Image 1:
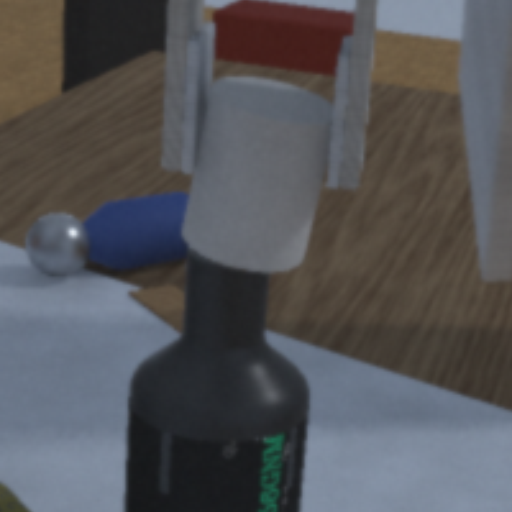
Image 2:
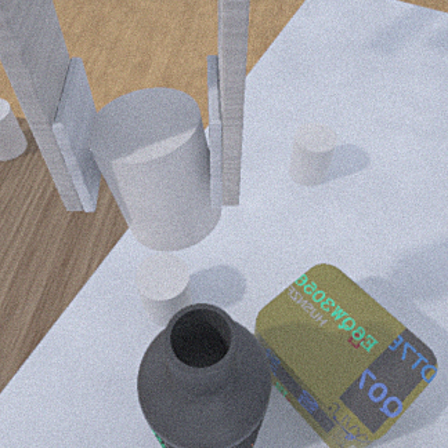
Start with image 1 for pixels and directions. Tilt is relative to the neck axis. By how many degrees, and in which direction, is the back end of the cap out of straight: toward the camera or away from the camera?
4°, toward the camera
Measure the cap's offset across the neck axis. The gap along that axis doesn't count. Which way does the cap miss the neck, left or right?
right
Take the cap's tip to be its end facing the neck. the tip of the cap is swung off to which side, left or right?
left
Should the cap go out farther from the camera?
Yes
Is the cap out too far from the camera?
No
